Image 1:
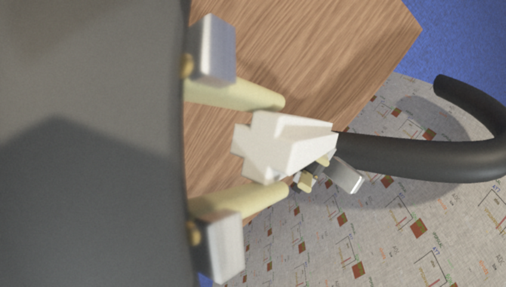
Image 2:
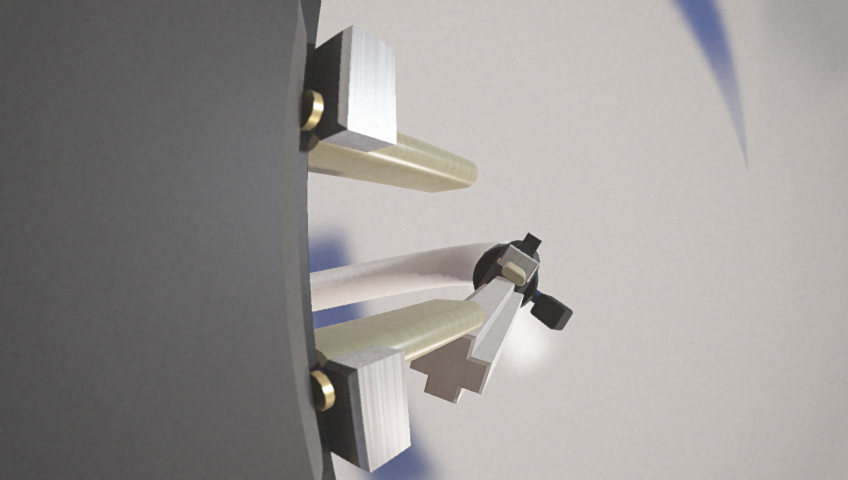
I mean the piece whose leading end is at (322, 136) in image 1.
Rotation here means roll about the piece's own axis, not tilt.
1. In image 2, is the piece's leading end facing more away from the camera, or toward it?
Toward
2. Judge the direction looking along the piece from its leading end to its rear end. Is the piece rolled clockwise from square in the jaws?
No
